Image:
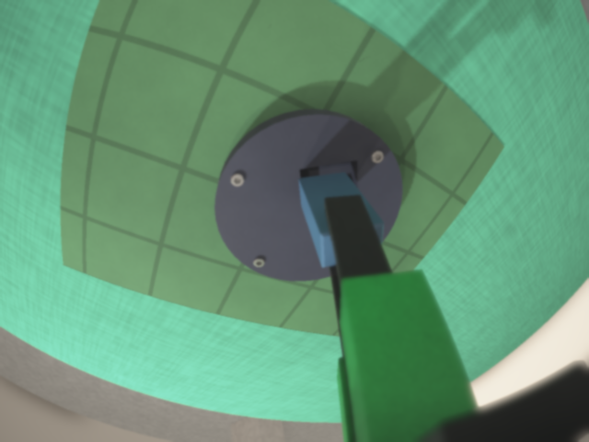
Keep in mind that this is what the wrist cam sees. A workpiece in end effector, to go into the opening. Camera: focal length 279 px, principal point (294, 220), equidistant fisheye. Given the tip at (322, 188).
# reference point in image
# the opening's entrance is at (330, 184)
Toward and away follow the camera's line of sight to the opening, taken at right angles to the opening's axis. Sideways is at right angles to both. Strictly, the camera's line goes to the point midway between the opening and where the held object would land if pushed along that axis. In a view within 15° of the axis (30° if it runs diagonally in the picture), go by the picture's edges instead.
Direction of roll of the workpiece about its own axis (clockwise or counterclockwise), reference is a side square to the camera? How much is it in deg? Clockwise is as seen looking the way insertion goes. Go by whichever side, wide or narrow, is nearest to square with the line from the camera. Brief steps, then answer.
Across its tip, its midline runs from (301, 191) to (343, 185)
Square to the camera, that would run from (303, 198) to (341, 178)
So it's rolled about 22° clockwise
Answer: Clockwise, 22°

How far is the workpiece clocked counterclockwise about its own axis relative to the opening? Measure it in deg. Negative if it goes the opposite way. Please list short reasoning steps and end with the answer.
Across its tip, its midline runs from (301, 191) to (343, 185)
Matched to the opening, that would run from (301, 192) to (343, 185)
So it's rolled about 1° clockwise
Answer: -1

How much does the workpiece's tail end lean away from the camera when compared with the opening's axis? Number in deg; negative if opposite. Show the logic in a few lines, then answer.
Tip at (322, 188)
10 mm back along its center line: (327, 197)
If it were straight, that would be at (327, 198)
The difference has a component of 0.7 px toward the camera
At about 1.85 px/mm, that's 0.7 / 1.85 = 0.4 mm
Its tail end leans asin(0.4 / 10) = 2° that way, so its tip points away from the camera
Answer: -2
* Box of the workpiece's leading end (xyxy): [300, 173, 343, 203]
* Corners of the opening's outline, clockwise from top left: (299, 169), (357, 160), (357, 197), (303, 207)
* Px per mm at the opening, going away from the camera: 1.7
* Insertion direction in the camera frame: [-0.15, -0.55, 0.82]
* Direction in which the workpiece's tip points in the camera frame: [-0.14, -0.52, 0.84]
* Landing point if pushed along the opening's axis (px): (321, 186)
